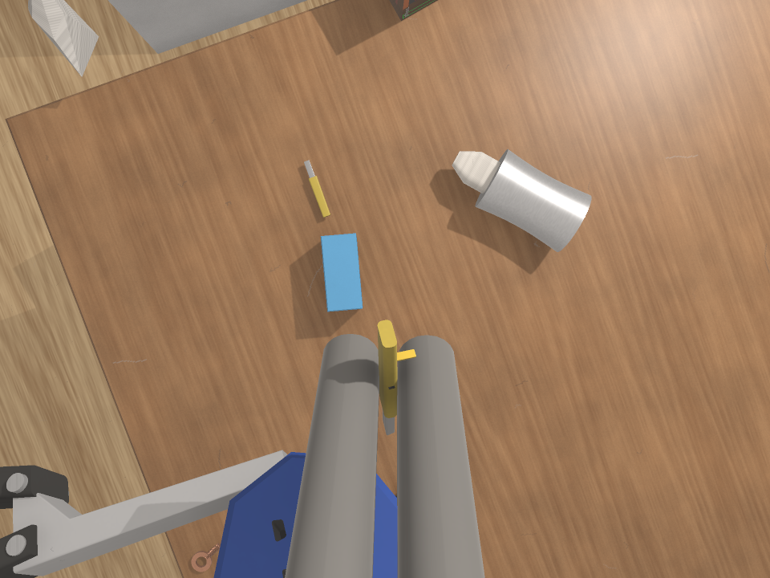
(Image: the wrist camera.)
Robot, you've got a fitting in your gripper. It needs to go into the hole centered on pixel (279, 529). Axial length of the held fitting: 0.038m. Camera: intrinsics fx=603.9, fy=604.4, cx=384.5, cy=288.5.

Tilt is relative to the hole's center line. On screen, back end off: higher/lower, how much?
Higher, 4°

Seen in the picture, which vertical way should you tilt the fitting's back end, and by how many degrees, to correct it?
Down, 4°

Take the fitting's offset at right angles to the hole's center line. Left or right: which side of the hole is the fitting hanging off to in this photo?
right

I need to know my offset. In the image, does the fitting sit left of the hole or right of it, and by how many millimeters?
Right of it, 23 mm

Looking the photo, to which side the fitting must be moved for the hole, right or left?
Left

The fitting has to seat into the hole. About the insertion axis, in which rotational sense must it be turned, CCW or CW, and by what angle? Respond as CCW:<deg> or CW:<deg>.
CCW:5

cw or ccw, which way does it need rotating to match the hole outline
ccw

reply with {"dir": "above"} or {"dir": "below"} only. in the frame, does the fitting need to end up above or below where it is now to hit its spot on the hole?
{"dir": "below"}

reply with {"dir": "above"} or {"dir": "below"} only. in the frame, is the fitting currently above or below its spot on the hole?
{"dir": "above"}
